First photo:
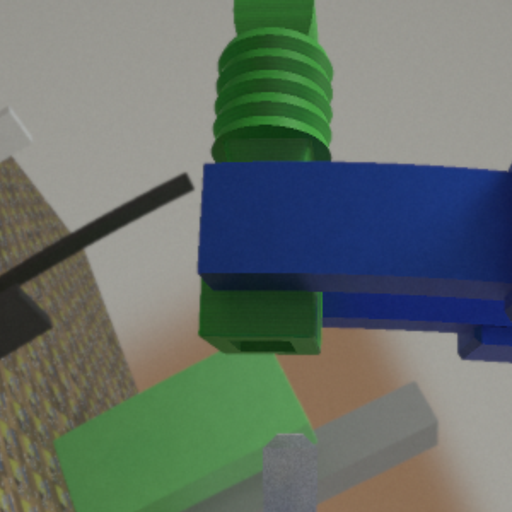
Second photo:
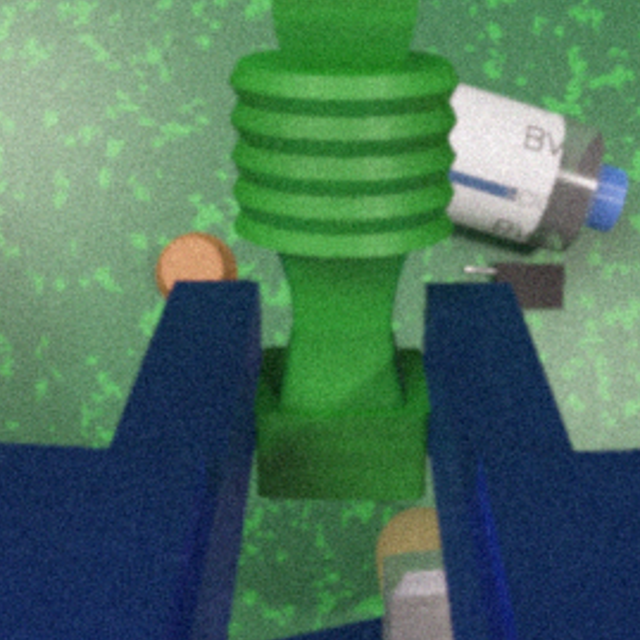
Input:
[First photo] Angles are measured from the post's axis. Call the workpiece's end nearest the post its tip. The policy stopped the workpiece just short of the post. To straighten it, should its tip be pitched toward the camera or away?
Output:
Its tip should be pitched away from the camera.
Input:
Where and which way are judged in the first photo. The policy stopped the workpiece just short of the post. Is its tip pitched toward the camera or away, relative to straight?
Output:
Its tip is pitched toward the camera.
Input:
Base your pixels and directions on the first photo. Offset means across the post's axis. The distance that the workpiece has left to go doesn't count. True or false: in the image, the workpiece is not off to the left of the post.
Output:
False
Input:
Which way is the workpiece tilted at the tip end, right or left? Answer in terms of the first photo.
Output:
Left
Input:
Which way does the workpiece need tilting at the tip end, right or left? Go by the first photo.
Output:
Right
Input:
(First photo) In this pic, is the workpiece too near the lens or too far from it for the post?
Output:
Too near
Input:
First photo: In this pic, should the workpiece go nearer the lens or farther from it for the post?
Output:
Farther
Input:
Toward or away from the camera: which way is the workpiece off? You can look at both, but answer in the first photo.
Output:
Toward the camera
